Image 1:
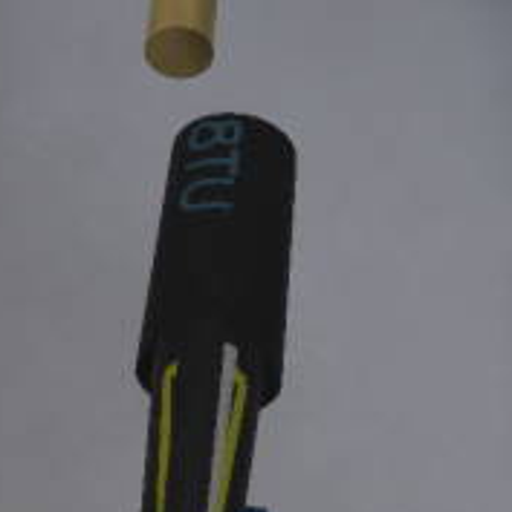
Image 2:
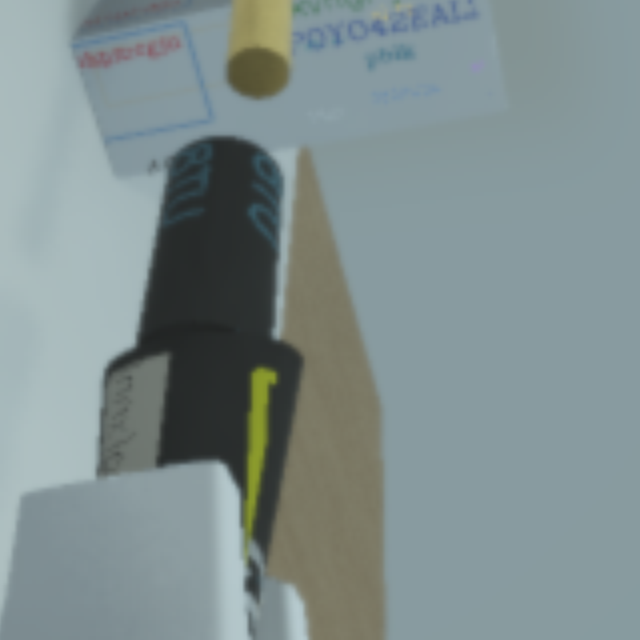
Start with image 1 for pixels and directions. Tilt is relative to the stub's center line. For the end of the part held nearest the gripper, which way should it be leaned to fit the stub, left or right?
right
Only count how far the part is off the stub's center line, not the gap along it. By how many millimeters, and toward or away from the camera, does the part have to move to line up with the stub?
4.1 mm toward the camera.
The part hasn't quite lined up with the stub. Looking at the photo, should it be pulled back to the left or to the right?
It should be pulled back to the left.
